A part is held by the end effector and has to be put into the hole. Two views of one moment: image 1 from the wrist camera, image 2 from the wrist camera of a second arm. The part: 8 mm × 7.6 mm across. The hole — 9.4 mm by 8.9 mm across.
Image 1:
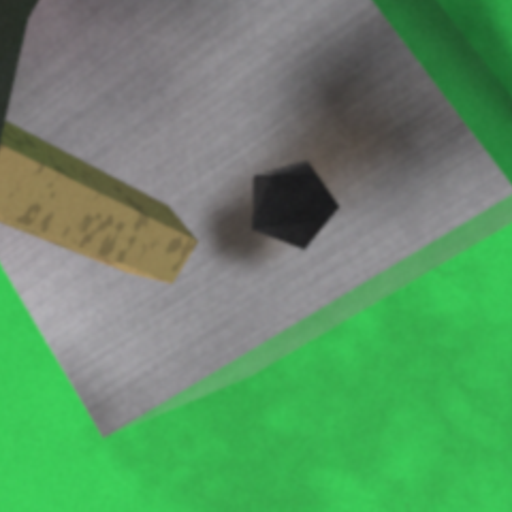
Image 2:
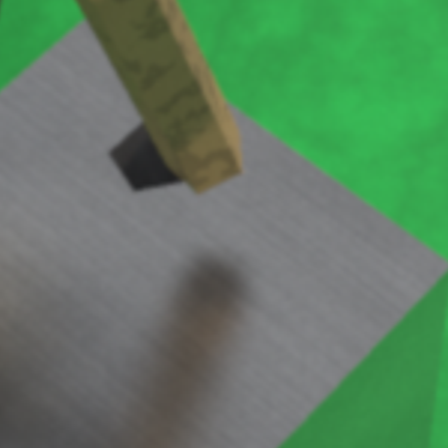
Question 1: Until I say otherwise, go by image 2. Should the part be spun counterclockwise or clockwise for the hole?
Clockwise
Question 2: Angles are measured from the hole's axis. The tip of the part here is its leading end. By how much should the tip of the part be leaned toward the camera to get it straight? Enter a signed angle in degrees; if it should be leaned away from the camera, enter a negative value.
3°
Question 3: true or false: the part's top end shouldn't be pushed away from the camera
false
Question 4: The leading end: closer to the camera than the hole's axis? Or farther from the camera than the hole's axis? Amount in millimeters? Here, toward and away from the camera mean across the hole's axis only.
Closer, 8.8 mm
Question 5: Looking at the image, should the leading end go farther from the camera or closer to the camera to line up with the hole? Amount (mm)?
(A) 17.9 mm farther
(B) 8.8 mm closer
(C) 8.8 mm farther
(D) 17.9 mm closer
C
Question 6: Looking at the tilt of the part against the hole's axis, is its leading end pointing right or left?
Right
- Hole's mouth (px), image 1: [290, 204]
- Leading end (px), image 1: [158, 245]
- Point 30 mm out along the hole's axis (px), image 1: [188, 213]
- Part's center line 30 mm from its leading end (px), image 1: [19, 182]
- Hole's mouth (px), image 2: [153, 156]
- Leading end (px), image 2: [207, 157]
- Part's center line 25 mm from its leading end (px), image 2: [139, 26]
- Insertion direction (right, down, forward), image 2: [-0.01, 0.56, 0.83]
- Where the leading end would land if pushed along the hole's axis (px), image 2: [211, 222]
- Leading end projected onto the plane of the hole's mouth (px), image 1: [200, 239]
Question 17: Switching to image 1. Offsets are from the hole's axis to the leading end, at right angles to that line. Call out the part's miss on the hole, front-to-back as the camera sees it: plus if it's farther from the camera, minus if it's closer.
+10.1 mm
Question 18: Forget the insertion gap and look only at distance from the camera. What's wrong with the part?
Too far from the camera.
